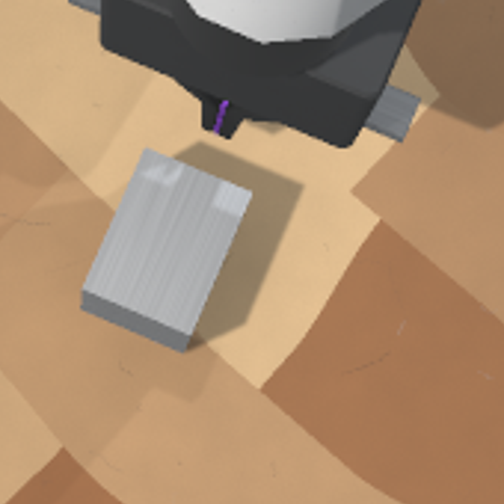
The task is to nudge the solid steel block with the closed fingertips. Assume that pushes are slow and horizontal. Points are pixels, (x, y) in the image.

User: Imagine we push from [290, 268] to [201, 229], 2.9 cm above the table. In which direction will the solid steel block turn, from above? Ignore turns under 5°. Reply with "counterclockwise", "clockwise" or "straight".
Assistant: counterclockwise

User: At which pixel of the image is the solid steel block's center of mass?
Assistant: [164, 252]

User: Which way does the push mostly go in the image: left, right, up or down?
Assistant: left
